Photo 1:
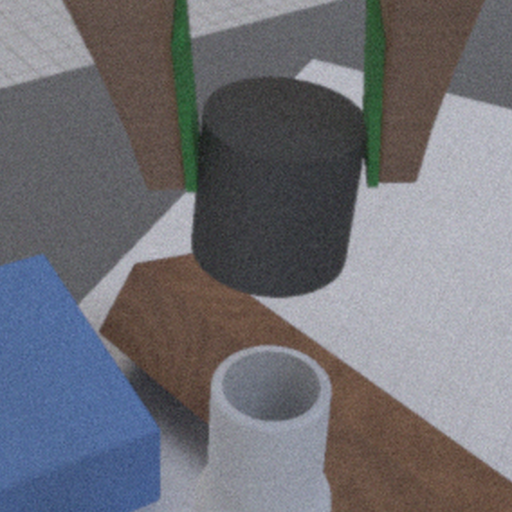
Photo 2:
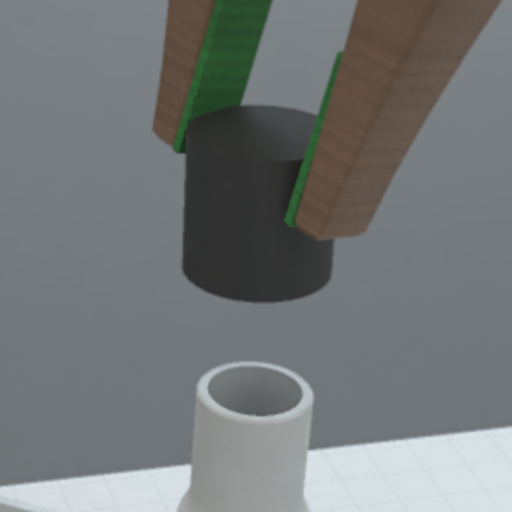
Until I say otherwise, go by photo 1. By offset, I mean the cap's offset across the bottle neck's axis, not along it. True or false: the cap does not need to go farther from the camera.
True
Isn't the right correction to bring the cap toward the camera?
Yes
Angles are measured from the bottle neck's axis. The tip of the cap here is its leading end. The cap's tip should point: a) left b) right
b
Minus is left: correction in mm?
1.7 mm
